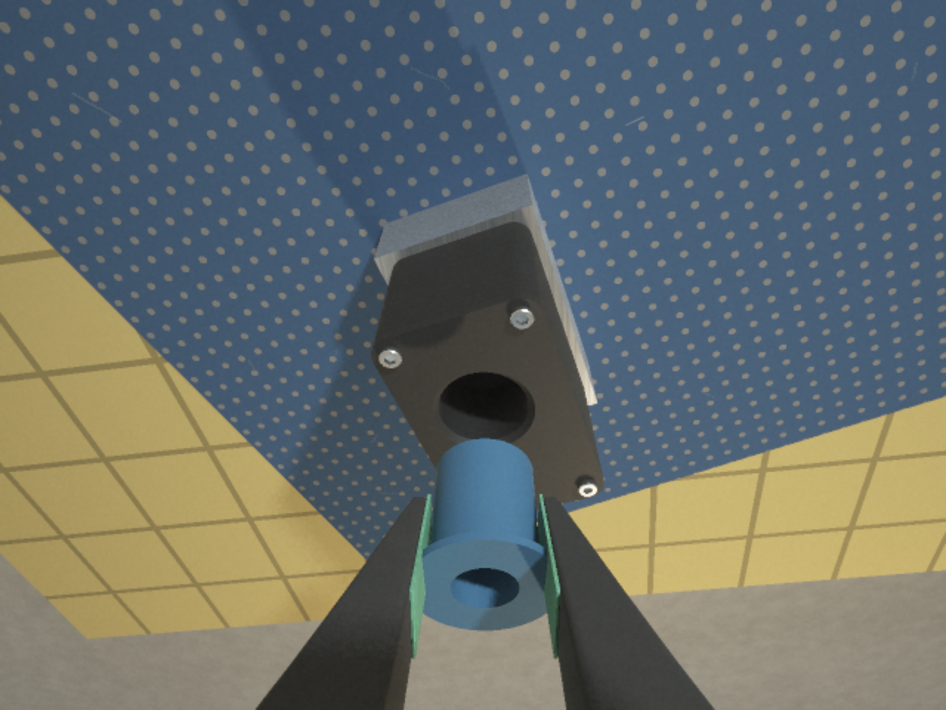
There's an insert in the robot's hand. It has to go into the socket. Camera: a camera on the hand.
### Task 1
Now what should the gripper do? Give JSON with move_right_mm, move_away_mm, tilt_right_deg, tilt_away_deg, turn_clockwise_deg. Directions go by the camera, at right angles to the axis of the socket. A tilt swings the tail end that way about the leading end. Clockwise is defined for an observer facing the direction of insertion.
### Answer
{"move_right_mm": -0.3, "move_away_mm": -0.5, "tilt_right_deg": 0, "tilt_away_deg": 0, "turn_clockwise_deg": 0}
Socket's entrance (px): [483, 412]
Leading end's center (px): [484, 473]
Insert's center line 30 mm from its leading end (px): [484, 577]
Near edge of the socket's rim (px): [483, 376]
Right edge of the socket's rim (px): [529, 412]
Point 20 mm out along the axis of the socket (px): [483, 463]
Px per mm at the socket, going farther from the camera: 2.6
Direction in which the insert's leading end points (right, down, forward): [0.00, -0.60, 0.80]
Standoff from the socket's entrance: 23 mm
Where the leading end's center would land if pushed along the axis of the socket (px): [484, 413]
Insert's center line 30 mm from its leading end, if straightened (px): [484, 577]
